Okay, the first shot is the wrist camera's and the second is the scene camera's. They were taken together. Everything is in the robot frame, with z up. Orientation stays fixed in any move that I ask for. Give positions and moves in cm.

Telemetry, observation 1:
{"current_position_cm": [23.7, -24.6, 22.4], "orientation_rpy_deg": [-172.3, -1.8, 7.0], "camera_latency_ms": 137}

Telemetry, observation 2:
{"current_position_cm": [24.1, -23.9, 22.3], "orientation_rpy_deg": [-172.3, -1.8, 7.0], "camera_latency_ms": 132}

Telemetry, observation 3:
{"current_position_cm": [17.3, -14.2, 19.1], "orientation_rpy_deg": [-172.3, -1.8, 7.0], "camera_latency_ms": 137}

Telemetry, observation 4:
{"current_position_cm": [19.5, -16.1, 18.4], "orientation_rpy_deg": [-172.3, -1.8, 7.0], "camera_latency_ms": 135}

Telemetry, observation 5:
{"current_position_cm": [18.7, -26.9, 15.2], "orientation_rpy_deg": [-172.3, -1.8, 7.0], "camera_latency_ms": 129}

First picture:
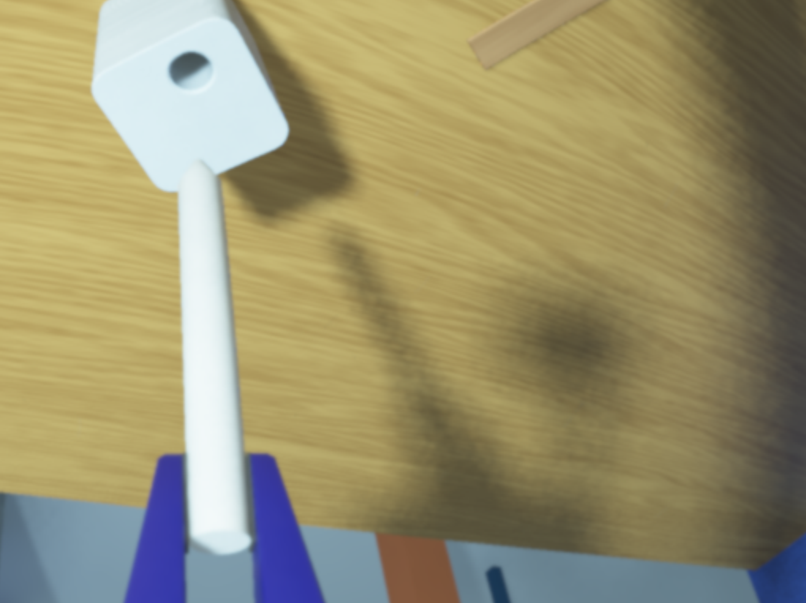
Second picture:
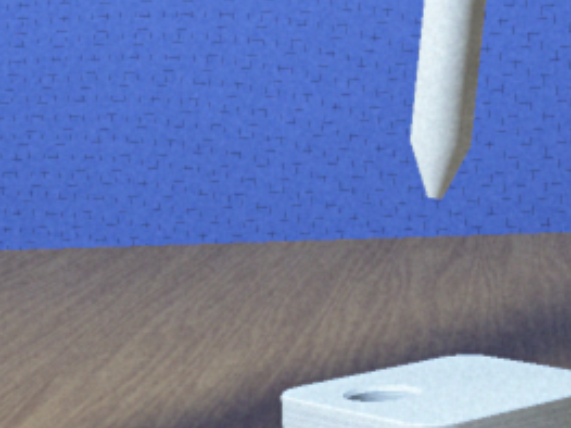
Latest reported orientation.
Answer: [-172.3, -1.8, 7.0]

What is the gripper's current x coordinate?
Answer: 18.7

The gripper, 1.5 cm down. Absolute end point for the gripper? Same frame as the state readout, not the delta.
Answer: [18.7, -26.9, 13.7]

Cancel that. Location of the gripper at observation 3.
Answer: [17.3, -14.2, 19.1]
